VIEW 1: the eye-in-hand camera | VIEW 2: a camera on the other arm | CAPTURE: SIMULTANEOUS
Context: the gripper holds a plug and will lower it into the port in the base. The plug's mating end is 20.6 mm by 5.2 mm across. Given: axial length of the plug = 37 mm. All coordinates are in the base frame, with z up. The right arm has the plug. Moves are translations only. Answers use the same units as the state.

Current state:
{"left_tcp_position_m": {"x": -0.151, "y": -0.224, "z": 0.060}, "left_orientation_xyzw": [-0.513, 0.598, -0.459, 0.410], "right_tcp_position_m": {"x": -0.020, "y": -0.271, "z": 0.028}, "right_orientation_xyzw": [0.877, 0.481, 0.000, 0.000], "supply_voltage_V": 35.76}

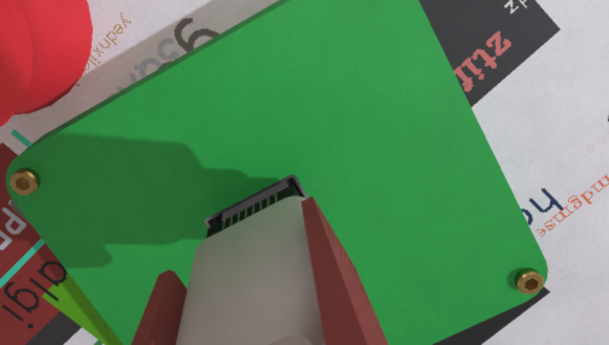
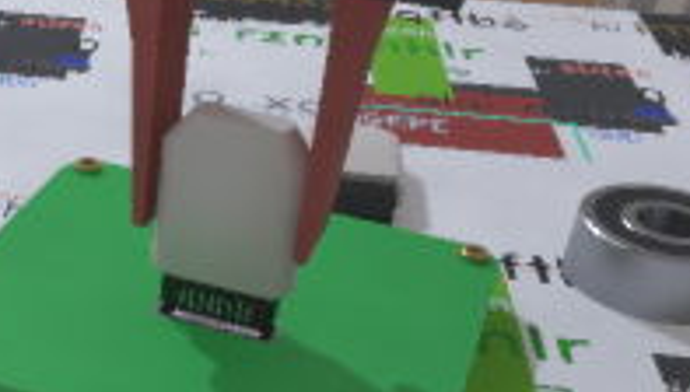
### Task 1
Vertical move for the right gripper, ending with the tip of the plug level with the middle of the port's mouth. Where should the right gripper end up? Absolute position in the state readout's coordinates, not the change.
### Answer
{"x": -0.020, "y": -0.271, "z": 0.026}
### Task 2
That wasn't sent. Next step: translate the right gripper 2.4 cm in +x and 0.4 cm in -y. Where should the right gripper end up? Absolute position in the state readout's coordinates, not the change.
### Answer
{"x": 0.004, "y": -0.275, "z": 0.028}
